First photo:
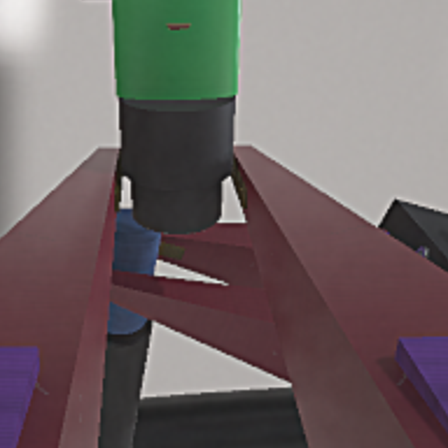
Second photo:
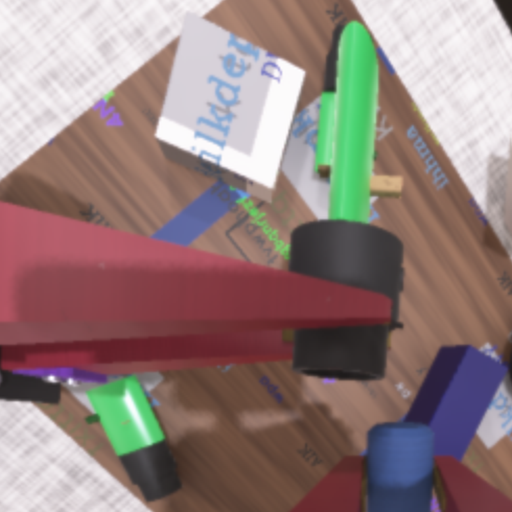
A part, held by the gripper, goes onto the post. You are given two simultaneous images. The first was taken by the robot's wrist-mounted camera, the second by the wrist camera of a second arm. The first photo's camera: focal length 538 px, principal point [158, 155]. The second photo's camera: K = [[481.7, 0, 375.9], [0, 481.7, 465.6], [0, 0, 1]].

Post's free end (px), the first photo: [131, 220]
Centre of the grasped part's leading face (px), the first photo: [176, 212]
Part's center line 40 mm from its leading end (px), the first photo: [176, 46]
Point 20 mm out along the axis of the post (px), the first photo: [140, 155]
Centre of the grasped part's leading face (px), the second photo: [338, 374]
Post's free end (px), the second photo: [400, 425]
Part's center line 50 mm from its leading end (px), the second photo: [353, 151]
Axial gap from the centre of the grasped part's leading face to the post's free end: 12.8 mm
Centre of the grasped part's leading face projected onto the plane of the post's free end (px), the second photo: [339, 429]
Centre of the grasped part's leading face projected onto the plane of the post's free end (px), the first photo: [169, 255]
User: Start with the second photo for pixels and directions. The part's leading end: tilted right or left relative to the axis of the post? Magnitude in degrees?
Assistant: Left, 3.9°
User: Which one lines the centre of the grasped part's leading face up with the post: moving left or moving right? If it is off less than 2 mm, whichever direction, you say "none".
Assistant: Right
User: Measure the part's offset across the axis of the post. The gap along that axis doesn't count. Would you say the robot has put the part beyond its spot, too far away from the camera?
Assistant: No
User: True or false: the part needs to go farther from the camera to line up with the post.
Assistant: True
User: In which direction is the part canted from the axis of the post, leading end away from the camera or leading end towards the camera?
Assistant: Towards
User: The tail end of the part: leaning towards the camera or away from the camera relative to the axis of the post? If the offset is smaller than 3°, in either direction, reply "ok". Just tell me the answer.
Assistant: Away
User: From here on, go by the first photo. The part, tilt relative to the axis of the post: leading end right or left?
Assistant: Right
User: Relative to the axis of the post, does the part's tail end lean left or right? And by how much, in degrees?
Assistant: Left, 8.7°
